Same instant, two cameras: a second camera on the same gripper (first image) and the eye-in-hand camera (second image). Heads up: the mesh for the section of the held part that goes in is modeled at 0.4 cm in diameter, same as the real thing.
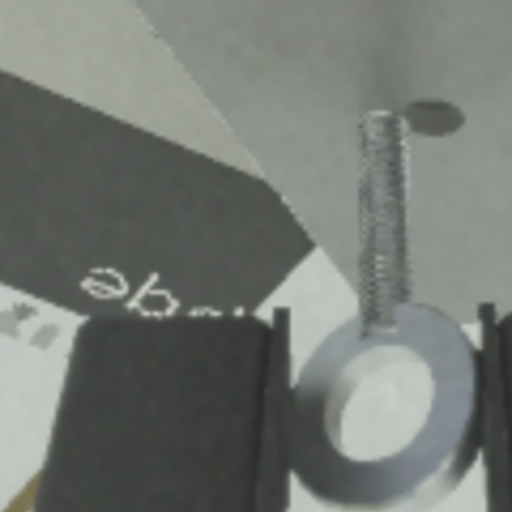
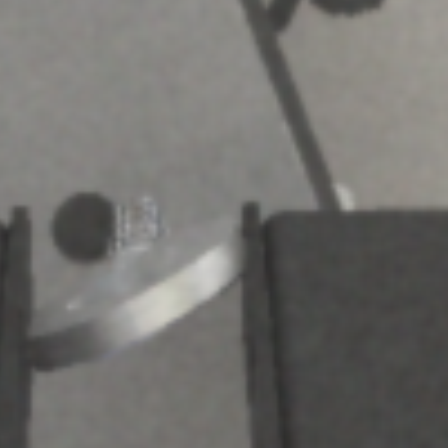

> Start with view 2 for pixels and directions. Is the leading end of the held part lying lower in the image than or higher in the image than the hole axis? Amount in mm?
0.3 mm higher
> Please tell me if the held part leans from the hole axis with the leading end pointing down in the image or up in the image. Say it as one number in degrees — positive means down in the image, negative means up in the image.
-3
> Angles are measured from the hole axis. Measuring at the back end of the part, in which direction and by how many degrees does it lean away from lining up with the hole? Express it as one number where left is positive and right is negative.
+3°
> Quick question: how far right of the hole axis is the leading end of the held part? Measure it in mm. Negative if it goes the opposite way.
3.7
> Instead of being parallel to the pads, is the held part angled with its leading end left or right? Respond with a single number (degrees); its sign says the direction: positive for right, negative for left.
0
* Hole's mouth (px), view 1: (432, 118)
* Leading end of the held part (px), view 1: (383, 124)
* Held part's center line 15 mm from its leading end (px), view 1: (385, 301)
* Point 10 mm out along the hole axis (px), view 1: (428, 236)
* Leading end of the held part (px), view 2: (139, 225)
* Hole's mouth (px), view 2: (86, 228)
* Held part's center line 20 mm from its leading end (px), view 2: (137, 284)
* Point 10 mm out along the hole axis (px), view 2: (90, 248)
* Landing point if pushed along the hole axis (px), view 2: (139, 224)
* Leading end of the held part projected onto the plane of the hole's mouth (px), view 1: (383, 118)
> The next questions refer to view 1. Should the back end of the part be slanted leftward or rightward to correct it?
It should be slanted leftward.
